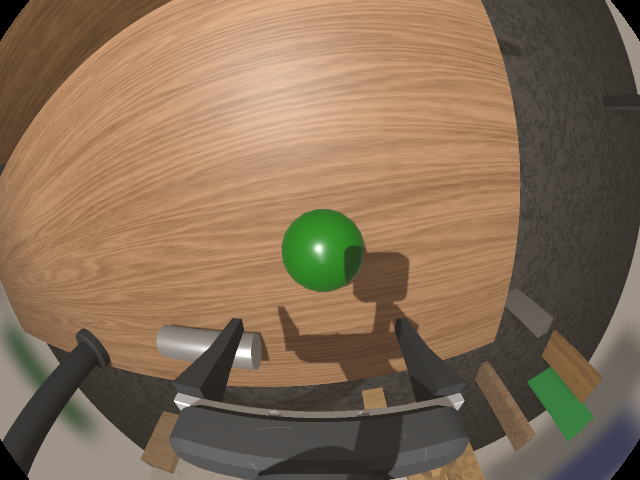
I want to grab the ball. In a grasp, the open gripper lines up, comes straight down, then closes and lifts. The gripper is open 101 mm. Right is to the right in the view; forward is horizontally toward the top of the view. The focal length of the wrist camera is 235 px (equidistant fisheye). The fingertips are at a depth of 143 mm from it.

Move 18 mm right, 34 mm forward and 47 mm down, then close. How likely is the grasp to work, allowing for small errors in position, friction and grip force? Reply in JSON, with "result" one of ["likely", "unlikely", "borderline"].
{"result": "likely"}

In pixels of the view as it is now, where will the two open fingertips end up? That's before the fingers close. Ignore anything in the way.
[276, 251] and [405, 251]

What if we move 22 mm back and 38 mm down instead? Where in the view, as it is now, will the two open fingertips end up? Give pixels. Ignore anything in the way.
[259, 316] and [379, 317]

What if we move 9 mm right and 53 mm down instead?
[270, 286] and [388, 285]
